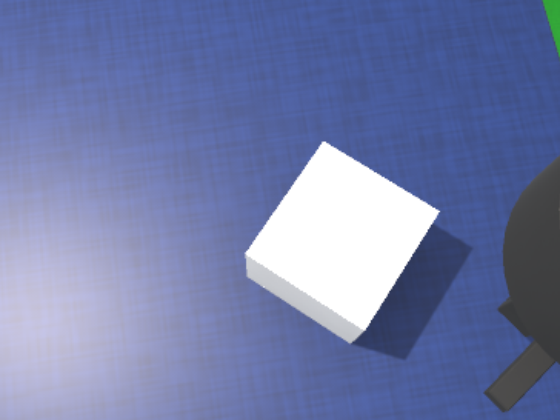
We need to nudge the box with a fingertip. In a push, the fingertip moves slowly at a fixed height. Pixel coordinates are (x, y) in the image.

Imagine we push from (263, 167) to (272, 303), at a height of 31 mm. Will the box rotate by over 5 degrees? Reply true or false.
true

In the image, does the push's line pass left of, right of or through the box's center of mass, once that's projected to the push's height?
Left of it
